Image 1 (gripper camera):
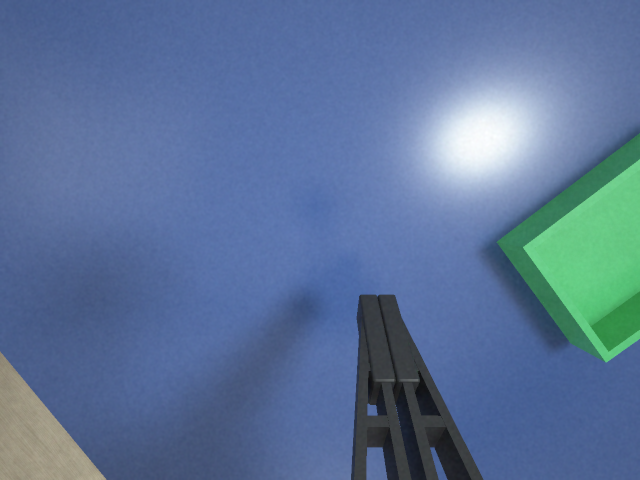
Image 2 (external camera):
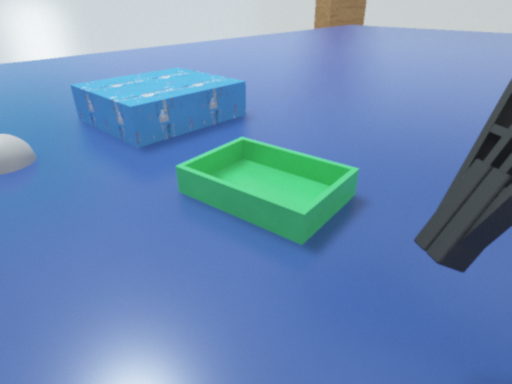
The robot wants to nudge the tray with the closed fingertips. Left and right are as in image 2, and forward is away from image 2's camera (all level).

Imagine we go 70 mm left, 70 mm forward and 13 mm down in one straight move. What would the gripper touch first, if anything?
Nothing
